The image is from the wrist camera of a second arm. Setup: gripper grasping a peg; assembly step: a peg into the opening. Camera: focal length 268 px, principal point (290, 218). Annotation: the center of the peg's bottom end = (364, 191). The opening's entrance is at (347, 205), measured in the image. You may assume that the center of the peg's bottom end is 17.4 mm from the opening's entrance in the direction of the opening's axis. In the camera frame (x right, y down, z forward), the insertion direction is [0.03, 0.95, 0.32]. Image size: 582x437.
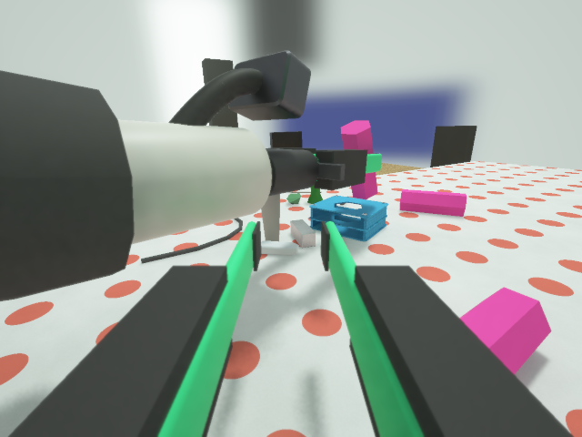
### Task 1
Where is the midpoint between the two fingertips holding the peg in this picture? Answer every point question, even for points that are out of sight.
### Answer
(361, 161)
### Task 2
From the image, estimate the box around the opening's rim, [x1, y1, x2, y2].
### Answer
[334, 201, 362, 209]
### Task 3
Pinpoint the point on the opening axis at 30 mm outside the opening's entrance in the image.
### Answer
(348, 180)
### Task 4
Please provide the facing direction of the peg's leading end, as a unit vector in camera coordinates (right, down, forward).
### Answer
[0.29, 0.74, 0.61]
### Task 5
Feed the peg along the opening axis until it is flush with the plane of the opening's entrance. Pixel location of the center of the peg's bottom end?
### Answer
(363, 205)
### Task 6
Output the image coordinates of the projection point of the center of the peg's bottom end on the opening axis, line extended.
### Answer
(348, 191)
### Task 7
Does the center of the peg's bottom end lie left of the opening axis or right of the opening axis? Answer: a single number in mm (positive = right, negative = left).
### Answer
18.4
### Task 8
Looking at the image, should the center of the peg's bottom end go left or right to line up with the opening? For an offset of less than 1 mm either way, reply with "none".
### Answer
left
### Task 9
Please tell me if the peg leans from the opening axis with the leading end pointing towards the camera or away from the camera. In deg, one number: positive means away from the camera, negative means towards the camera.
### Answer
23.7
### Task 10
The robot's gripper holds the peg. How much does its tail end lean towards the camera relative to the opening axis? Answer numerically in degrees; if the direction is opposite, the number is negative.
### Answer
23.7
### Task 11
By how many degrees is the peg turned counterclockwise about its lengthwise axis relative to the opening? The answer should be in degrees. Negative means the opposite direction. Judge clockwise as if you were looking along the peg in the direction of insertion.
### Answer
-1.1
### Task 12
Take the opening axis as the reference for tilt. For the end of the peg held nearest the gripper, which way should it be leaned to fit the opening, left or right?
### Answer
right
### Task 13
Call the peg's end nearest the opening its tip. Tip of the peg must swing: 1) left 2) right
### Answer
1
